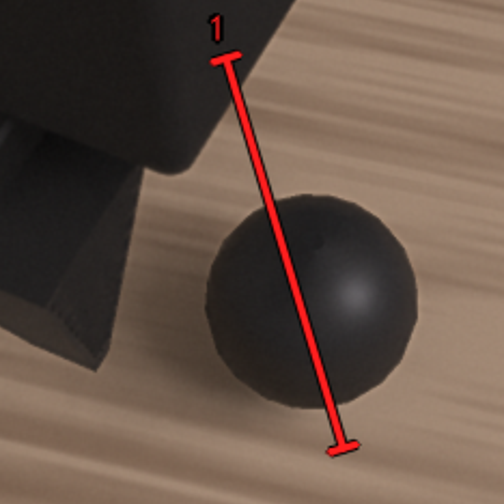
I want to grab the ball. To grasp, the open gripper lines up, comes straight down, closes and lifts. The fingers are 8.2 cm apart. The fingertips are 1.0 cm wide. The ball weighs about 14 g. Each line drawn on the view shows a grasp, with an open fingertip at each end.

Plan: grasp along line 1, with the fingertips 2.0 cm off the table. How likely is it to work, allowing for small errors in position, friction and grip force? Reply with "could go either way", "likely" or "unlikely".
likely
